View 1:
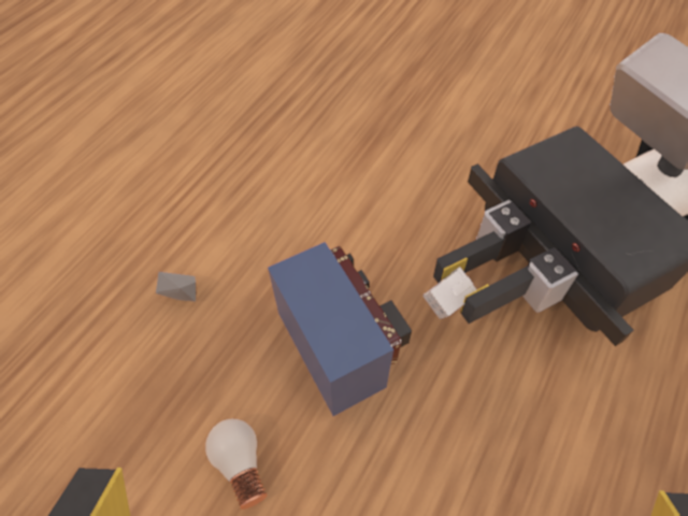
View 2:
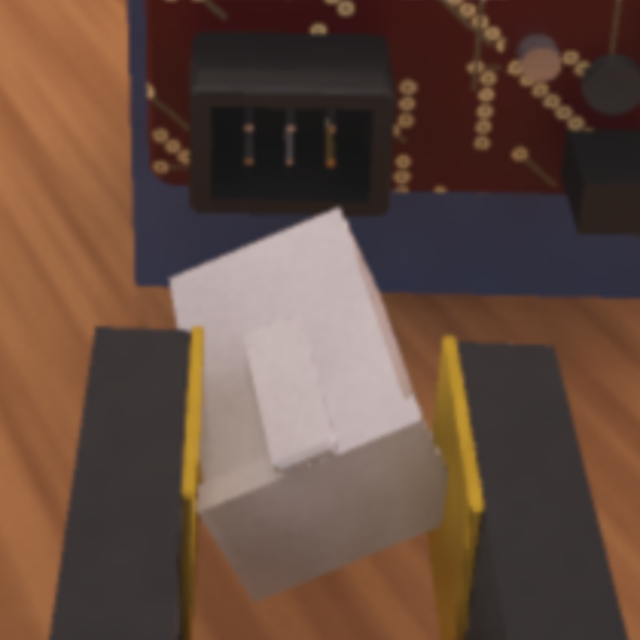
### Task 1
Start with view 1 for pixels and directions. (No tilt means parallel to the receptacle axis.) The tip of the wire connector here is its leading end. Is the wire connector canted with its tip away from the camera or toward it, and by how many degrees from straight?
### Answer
Tip toward the camera, 5°
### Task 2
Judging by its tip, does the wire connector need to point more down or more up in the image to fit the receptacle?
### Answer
up
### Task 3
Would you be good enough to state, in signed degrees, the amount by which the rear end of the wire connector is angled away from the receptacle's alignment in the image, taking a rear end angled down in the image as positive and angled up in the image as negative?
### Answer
-10°
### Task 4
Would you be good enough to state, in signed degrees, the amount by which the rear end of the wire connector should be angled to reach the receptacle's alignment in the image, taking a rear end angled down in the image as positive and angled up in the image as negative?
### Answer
+10°
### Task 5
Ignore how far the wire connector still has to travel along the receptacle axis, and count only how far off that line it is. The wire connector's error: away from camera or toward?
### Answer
Toward the camera.
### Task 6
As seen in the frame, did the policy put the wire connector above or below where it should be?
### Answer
Below
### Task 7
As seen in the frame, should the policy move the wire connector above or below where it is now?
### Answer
Above
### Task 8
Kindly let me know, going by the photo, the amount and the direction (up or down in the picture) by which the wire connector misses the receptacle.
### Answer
Down, 1 mm
